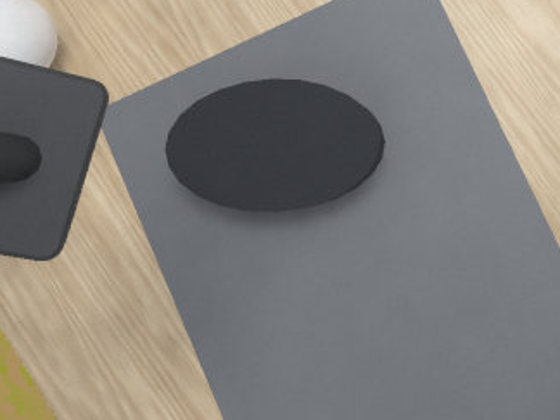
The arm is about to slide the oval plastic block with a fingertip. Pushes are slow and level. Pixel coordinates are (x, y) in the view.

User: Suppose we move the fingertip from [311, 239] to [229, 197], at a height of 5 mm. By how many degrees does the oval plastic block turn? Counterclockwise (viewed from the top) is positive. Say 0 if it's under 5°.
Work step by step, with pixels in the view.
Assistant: In the view, it goes mostly left.
The center of mass is at [278, 145].
The push's line passes below the center of mass.
Pushing left, below the center of mass, turns it clockwise.
Answer: -15
